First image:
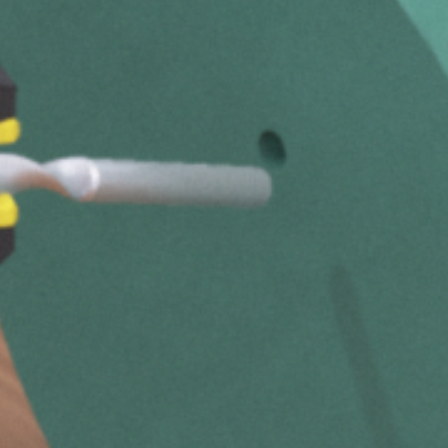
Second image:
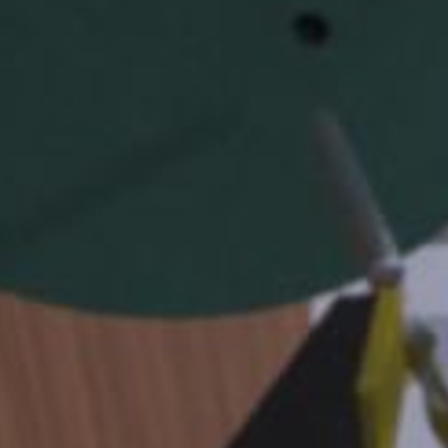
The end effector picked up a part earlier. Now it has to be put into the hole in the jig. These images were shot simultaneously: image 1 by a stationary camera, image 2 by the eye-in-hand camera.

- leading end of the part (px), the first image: [258, 187]
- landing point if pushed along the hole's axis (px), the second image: [322, 82]
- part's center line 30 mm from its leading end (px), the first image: [47, 178]
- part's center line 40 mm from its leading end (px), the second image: [431, 376]
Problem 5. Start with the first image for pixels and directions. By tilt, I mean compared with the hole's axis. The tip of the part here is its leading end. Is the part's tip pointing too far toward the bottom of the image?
Yes
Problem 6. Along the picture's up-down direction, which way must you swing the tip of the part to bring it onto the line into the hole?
Upward
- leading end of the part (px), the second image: [317, 122]
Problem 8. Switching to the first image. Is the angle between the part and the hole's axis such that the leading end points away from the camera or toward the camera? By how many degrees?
away, 15 degrees
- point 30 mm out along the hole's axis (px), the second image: [282, 192]
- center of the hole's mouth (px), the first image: [271, 150]
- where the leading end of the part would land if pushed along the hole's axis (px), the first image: [317, 168]
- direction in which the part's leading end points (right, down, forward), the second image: [-0.40, -0.58, 0.71]
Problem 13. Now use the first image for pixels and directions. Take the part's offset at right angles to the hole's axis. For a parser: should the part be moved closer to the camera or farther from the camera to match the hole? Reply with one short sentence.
It should be moved farther from the camera.
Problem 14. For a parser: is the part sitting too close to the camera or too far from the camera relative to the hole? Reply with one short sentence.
It is too close to the camera.
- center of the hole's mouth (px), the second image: [310, 29]
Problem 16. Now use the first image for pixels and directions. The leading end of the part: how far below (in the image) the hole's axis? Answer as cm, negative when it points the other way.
0.32
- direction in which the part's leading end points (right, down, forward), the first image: [0.70, 0.02, 0.72]
